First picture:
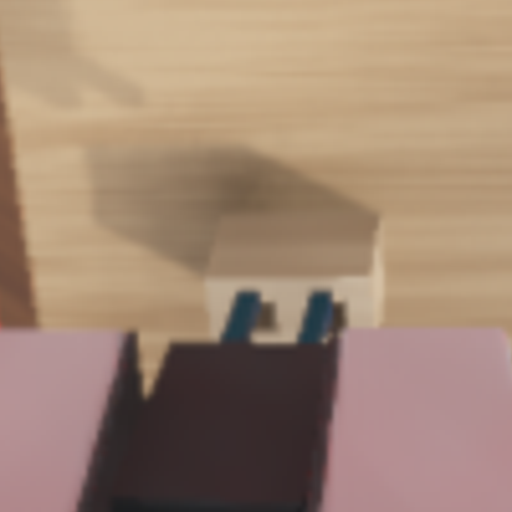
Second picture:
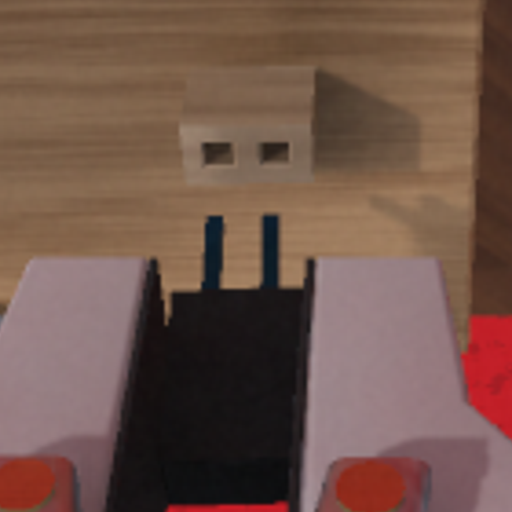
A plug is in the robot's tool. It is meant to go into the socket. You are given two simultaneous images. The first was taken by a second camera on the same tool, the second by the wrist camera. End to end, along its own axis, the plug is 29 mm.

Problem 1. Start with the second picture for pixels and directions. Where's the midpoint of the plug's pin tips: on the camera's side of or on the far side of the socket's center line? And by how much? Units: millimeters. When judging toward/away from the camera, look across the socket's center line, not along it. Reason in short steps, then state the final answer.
The second picture: tip at (243, 220), socket at (247, 155)
The first picture: tip at (285, 298), socket at (291, 318)
Let g be the gap along the axis, d the offset away from the second picture's camera, and s the offset to the right in the second picture
s ≈ 0.3 mm
In the second picture it looks 5.9 mm out along the axis: 0.63 g + 0.78 d = 5.9
In the first picture it looks -1.2 mm out along the axis: 0.56 g - 0.83 d + 0.05 s = -1.2
Solving: g = 4.1 mm, d = 4.2 mm
Final answer: far side, 4.2 mm
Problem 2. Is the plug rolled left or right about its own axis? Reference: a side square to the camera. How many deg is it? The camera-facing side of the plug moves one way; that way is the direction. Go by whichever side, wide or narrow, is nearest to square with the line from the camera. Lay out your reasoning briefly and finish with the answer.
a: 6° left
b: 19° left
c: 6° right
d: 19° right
Across its tip, its midline runs from (206, 221) to (279, 219)
Square to the camera, that would run from (206, 219) to (279, 221)
So it's rolled about 6° left
Final answer: a
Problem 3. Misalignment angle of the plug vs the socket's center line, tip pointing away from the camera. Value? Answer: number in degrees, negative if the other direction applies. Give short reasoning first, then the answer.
If it were straight, the plug would be seen about 41° from end-on
It's seen about 45° from end-on
Its rear end leans 45 - 41 = 4° away from the camera, so its tip points towards the camera
Final answer: -4
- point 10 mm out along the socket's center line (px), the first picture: (276, 399)
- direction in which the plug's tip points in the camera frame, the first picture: [0.12, -0.43, 0.90]
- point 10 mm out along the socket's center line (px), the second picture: (238, 228)
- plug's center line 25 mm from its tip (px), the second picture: (235, 443)
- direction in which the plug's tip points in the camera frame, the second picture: [-0.06, -0.78, 0.62]
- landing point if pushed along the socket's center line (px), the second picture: (246, 191)
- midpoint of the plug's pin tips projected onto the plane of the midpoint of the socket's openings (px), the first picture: (291, 267)
